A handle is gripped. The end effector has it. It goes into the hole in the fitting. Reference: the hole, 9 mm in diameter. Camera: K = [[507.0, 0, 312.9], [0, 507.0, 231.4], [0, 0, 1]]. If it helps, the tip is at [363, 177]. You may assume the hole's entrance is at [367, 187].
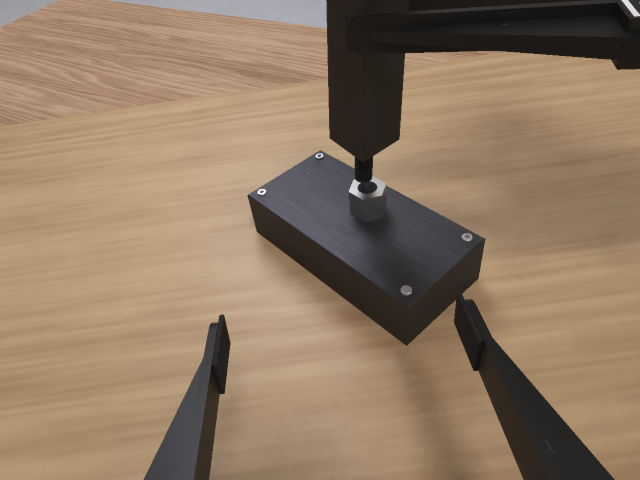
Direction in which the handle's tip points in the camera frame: [0.06, 0.64, 0.77]
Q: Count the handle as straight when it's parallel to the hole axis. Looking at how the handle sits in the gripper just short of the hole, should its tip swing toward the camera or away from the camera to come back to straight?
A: Its tip should swing 7° toward the camera.
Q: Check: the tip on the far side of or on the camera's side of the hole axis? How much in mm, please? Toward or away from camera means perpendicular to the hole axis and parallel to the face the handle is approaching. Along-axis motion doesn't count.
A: 0 mm
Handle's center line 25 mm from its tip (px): [364, 133]
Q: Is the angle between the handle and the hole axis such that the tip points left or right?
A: Left
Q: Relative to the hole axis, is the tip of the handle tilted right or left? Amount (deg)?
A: 3° left
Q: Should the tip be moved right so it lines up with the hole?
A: Yes
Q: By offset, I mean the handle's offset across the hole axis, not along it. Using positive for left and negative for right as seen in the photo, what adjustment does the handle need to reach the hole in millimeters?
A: -2 mm
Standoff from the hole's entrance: 6 mm
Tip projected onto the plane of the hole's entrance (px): [363, 187]
